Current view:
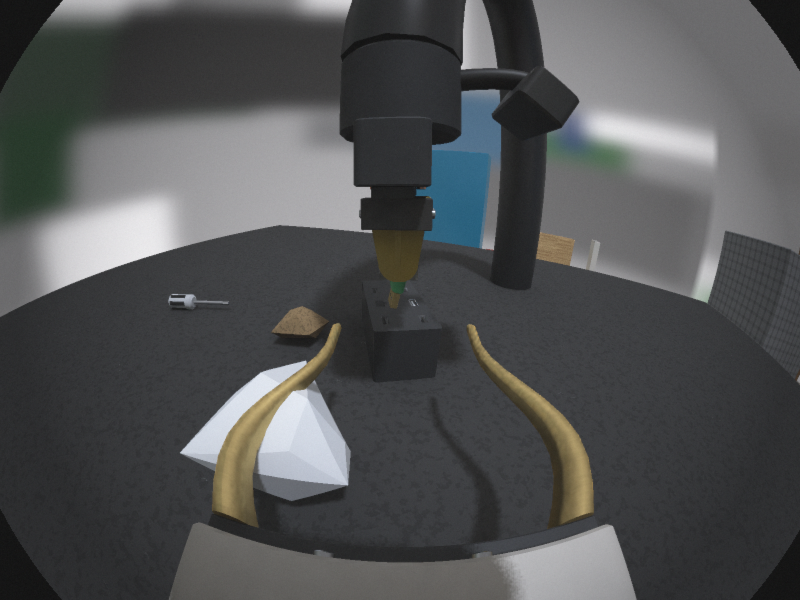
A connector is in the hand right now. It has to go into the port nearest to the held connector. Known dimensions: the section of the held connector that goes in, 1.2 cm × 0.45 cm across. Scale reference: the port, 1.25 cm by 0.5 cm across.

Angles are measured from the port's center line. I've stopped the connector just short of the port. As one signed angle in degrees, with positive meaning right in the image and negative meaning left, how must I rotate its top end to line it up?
-10°

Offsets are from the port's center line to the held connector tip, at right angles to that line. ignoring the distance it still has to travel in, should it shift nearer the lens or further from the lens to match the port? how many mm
further from the lens, 8.9 mm

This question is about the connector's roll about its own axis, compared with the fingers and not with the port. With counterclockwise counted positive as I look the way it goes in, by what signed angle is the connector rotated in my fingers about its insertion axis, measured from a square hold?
14°

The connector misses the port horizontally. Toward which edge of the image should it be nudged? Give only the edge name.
left

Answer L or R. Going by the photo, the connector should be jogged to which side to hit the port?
L

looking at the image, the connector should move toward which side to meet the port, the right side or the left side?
the left side
